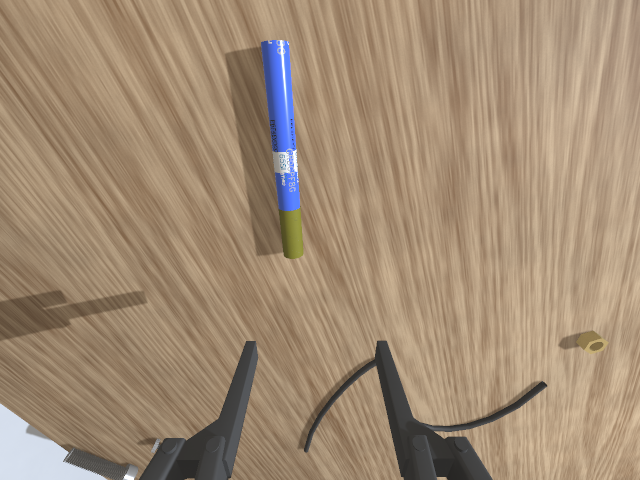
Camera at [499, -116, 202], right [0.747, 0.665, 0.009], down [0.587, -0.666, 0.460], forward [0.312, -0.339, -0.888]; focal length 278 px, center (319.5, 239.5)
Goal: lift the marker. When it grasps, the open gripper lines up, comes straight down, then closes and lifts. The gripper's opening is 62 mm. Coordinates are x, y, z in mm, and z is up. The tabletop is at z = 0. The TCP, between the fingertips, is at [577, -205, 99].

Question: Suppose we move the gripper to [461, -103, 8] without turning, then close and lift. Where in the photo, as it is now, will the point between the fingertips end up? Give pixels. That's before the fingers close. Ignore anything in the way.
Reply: [282, 24]

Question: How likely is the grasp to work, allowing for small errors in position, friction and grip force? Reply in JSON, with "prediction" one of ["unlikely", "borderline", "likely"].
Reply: {"prediction": "unlikely"}

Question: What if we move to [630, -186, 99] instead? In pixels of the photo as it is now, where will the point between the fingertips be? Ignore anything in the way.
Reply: [411, 376]

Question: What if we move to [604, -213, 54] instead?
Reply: [338, 322]

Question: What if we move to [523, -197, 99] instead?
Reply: [239, 285]

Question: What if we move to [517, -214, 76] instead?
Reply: [222, 272]
